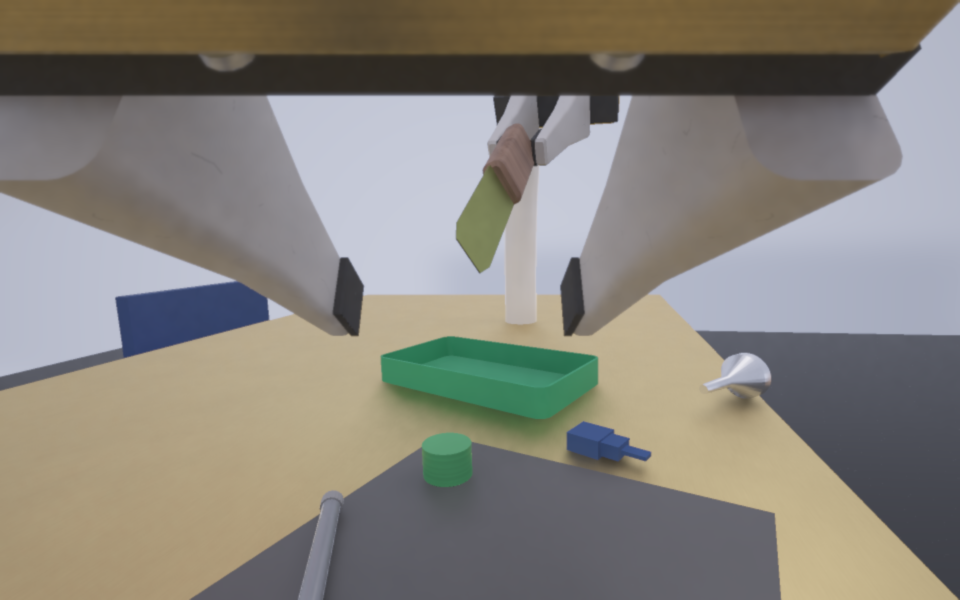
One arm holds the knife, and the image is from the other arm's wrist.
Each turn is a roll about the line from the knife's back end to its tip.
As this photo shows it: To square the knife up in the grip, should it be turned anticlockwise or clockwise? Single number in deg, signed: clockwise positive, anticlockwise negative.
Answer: 23
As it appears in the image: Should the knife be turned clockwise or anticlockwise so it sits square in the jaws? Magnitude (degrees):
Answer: clockwise, 23 degrees
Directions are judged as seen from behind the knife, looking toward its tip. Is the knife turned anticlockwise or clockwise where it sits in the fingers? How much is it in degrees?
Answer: clockwise, 23 degrees
